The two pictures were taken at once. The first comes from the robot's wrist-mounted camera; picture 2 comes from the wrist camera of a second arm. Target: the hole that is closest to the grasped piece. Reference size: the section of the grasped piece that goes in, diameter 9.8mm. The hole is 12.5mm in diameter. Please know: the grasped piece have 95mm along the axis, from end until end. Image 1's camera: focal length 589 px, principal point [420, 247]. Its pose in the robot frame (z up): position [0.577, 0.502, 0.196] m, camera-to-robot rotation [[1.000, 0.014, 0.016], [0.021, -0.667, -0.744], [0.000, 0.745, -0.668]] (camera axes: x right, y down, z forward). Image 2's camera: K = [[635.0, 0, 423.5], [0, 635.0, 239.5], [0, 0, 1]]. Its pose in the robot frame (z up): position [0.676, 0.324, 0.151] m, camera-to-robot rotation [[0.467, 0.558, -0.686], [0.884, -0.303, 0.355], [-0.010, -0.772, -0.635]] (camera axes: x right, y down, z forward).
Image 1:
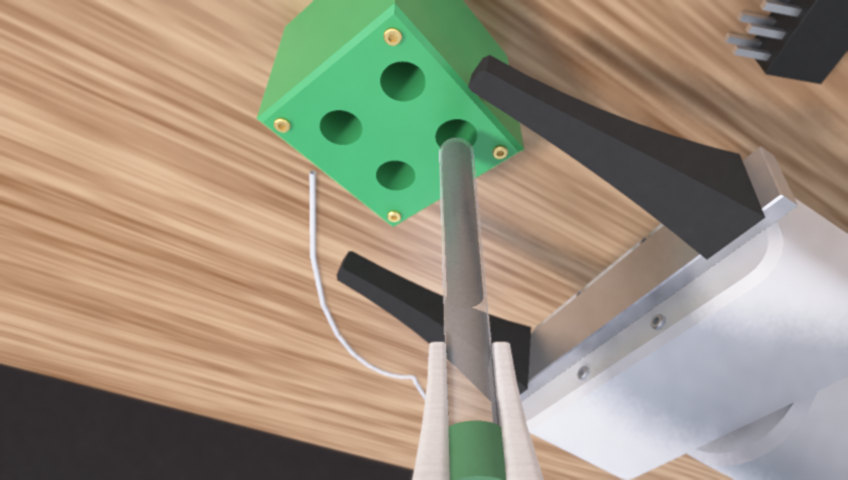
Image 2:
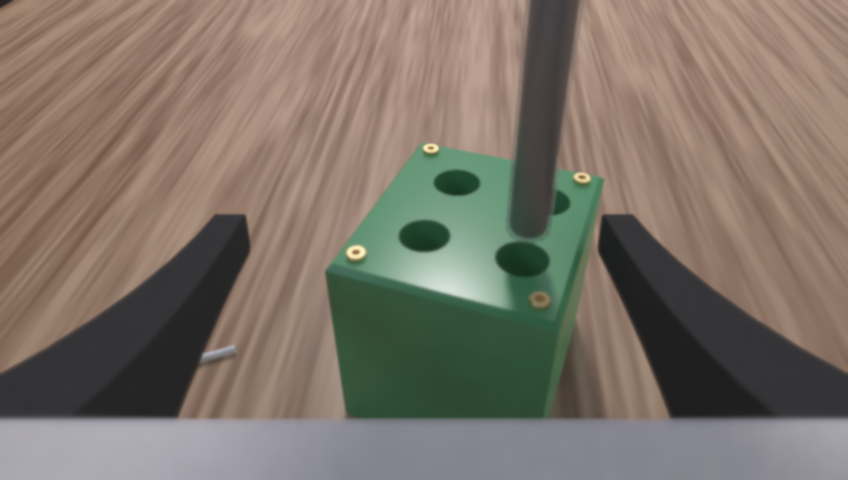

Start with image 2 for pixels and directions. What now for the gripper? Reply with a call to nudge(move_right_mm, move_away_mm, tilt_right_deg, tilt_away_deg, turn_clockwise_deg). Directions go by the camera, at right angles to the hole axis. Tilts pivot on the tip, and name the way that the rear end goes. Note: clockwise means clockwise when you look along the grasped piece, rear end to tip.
nudge(-0.4, -0.9, 0, 0, 0)
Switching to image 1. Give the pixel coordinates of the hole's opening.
[456, 136]
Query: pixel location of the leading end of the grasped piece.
[456, 150]
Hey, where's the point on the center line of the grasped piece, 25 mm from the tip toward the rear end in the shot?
[459, 212]
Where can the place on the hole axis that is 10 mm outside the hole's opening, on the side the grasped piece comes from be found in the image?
[457, 158]
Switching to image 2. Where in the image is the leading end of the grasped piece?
[527, 230]
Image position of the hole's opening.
[522, 258]
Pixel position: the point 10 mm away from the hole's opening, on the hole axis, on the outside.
[526, 224]
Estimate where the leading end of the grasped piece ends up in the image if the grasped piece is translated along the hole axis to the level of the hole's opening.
[524, 256]
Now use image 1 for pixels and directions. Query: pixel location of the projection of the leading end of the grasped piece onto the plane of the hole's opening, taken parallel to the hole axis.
[454, 134]
